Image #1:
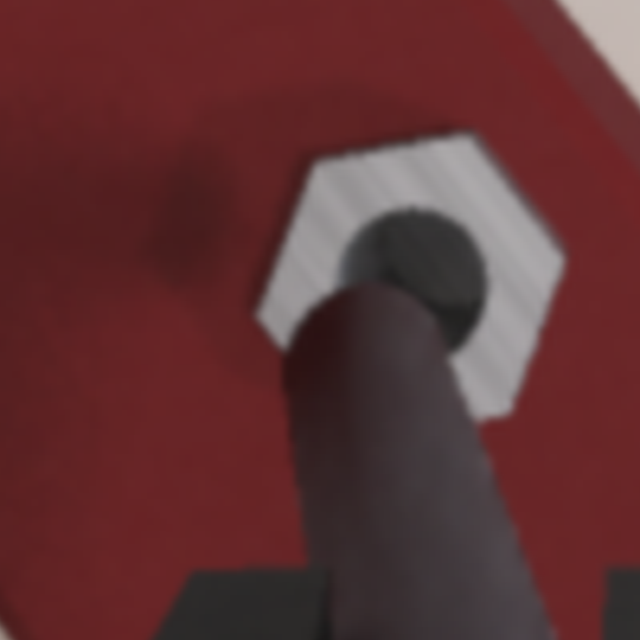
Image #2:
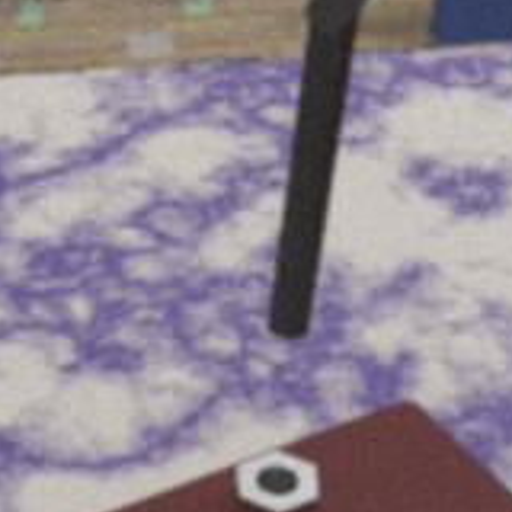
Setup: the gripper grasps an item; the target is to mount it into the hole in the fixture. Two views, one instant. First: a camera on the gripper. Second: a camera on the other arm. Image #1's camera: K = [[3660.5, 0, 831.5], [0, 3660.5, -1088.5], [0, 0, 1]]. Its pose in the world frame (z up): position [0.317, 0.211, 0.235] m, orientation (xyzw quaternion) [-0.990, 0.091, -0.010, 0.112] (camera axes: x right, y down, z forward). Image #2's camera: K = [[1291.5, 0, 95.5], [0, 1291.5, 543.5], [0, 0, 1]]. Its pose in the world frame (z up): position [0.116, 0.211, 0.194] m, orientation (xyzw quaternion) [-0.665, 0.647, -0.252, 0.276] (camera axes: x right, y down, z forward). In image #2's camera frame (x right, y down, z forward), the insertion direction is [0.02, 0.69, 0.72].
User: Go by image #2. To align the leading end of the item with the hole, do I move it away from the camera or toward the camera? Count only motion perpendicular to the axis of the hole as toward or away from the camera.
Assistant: toward
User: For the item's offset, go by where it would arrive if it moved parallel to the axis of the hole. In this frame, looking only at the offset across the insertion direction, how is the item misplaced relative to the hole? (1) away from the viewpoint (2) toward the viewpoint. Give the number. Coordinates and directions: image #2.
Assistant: 1
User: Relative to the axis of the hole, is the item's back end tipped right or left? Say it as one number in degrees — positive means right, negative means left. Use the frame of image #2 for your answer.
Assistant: 2.2
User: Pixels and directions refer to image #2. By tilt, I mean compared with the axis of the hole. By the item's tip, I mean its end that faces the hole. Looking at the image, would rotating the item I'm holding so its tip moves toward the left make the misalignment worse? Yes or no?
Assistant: Yes
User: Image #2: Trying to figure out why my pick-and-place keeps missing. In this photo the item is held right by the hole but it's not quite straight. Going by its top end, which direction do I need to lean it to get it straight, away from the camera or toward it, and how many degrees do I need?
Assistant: Toward the camera, 9.8°
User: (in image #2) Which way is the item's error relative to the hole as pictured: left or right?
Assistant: Left
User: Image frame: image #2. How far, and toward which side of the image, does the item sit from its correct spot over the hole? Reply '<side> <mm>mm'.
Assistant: left 1.0mm
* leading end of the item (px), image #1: (364, 369)
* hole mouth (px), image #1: (411, 287)
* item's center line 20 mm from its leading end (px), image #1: (389, 468)
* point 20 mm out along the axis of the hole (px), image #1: (364, 347)
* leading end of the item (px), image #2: (287, 328)
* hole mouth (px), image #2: (277, 480)
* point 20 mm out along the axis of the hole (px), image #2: (286, 396)
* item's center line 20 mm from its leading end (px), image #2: (304, 214)
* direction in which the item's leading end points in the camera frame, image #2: [-0.04, 0.80, 0.60]
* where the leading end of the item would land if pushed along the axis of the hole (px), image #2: (272, 473)
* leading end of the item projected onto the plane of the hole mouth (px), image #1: (442, 266)
